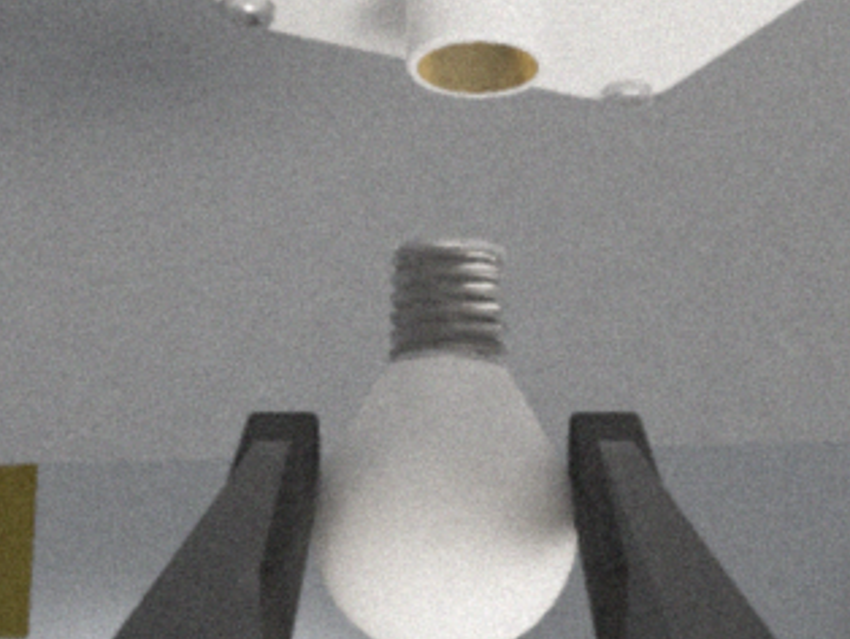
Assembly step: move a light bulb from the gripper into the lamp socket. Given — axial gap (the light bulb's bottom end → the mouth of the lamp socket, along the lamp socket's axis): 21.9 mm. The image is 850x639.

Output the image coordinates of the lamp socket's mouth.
(477, 68)
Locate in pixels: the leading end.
(449, 252)
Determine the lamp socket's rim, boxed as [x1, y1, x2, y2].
[416, 41, 538, 94]
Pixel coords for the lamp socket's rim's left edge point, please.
(416, 68)
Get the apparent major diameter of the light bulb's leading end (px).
115 px
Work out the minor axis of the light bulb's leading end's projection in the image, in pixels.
32 px
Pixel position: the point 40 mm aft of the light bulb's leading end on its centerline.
(442, 597)
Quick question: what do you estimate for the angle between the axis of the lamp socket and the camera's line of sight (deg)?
65°
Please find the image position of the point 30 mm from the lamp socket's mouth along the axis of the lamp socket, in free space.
(477, 315)
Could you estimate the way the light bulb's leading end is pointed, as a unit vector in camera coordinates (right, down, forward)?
[0.02, -0.99, 0.15]
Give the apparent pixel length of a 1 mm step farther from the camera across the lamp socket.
3.7
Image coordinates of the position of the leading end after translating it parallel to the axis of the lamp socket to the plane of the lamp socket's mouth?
(450, 76)
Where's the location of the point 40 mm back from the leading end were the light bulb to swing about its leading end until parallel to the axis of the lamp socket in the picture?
(448, 597)
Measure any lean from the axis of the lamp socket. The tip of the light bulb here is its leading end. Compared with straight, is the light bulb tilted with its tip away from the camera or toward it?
It's tilted with its tip toward the camera.
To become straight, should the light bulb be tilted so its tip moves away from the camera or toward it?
It should be tilted so its tip moves away from the camera.
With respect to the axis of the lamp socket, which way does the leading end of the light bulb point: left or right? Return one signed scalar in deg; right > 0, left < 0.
1
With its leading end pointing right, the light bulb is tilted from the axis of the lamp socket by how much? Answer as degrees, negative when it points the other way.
1
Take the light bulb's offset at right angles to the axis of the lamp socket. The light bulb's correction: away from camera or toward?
Toward the camera.
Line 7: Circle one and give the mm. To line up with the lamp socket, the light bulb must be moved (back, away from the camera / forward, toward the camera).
Forward, toward the camera, 2.1 mm
